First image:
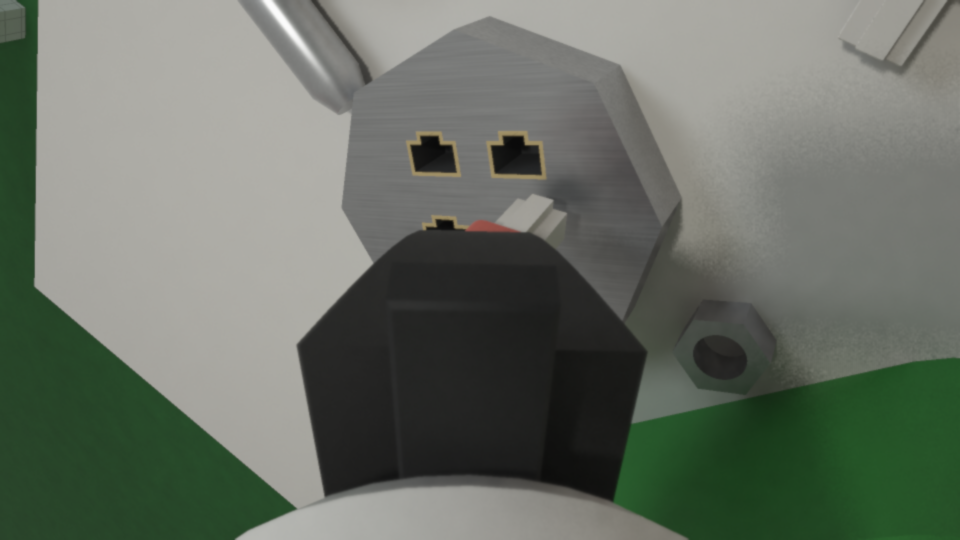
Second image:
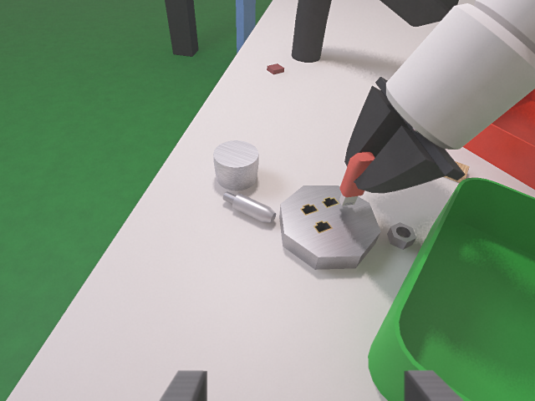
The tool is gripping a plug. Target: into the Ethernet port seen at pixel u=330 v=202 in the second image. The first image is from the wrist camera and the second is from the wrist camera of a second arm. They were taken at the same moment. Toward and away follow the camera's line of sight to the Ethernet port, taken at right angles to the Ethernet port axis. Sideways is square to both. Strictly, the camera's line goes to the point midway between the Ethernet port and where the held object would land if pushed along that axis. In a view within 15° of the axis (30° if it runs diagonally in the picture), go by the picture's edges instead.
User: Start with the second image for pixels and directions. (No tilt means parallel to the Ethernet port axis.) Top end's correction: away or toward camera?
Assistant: away
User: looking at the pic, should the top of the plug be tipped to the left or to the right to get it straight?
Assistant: left
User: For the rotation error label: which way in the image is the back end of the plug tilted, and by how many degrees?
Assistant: Right, 3°
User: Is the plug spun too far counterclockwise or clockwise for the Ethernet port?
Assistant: Clockwise
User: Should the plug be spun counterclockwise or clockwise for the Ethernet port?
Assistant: Counterclockwise
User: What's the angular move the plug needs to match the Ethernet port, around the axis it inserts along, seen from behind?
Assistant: 14 degrees counterclockwise
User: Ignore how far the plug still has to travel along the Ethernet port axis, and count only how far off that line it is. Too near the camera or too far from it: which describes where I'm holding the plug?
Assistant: Too near the camera.
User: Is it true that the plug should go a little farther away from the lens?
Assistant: Yes
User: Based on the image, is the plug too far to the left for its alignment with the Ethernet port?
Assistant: No
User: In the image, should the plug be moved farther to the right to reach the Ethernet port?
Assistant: No
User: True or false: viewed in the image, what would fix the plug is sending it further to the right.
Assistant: False
